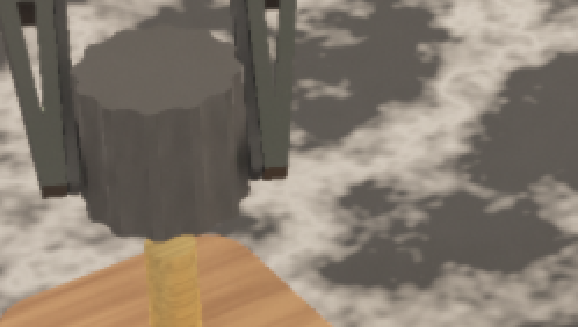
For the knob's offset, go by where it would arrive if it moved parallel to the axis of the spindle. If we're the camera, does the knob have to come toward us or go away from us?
toward us
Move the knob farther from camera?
No
